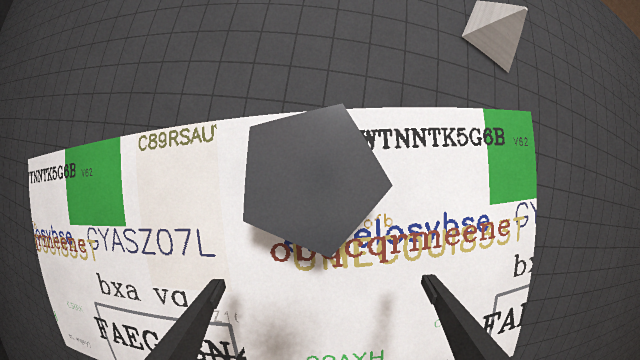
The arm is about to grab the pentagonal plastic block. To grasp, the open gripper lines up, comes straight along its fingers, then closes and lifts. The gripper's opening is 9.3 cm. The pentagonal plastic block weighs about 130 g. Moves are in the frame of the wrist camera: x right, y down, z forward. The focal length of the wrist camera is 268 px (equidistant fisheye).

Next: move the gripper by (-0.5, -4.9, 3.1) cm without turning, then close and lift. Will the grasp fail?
No
